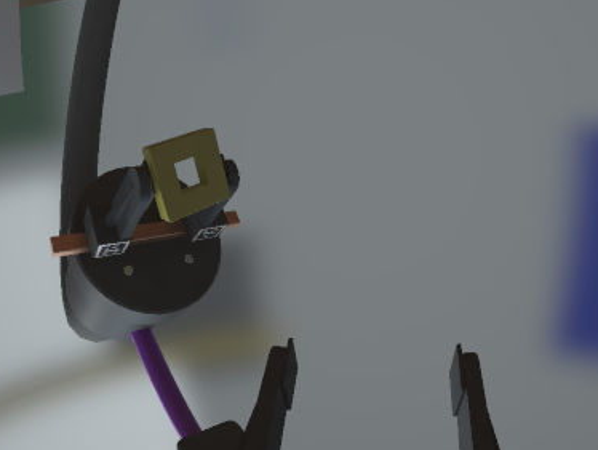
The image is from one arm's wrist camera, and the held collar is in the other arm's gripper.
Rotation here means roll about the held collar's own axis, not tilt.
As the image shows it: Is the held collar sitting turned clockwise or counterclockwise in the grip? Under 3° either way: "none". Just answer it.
counterclockwise
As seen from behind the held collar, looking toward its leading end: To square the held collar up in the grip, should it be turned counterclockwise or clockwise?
counterclockwise
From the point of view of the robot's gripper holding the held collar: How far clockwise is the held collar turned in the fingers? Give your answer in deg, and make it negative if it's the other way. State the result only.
13
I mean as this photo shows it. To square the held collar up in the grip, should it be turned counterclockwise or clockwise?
clockwise
